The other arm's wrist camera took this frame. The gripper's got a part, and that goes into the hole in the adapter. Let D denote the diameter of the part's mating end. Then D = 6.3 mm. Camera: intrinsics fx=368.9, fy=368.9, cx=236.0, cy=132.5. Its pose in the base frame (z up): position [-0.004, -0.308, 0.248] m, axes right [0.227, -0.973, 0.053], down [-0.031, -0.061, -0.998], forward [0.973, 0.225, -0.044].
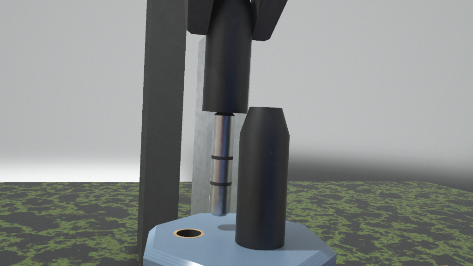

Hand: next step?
Move the part 8 mm to the left and 6 mm nearer to the camera. Then slide it straight in.
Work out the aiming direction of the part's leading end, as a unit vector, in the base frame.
[0.02, 0.01, -1.00]
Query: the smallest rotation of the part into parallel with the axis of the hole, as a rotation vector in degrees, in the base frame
[-1, 1, 0]
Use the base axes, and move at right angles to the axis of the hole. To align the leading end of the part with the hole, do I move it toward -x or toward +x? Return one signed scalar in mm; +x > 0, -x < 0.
-8
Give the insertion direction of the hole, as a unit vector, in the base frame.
[0.00, -0.01, -1.00]
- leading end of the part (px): (219, 214)
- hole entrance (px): (188, 233)
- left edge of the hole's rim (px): (176, 233)
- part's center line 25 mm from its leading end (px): (223, 129)
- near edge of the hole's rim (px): (188, 237)
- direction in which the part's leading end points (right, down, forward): [-0.06, 1.00, 0.06]
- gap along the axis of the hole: 4 mm
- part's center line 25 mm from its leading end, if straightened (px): (222, 129)
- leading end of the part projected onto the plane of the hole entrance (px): (218, 227)
